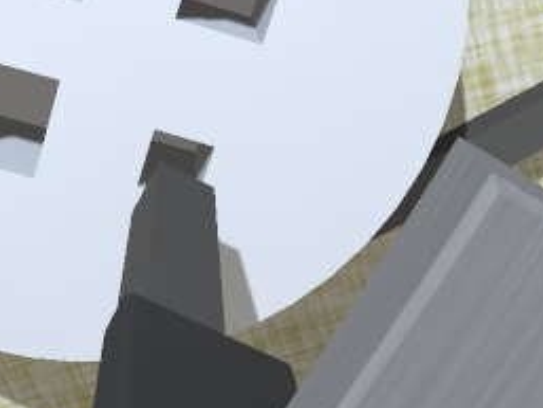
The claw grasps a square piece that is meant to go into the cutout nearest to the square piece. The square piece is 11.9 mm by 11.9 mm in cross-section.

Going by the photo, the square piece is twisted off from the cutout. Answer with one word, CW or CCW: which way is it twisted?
CW

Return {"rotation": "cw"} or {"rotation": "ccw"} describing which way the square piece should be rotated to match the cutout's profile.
{"rotation": "ccw"}

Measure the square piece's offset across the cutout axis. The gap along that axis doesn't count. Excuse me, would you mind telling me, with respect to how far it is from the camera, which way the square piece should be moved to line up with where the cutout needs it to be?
Nearer the camera

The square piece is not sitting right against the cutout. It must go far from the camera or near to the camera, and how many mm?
Near to the camera, by 0.7 mm.
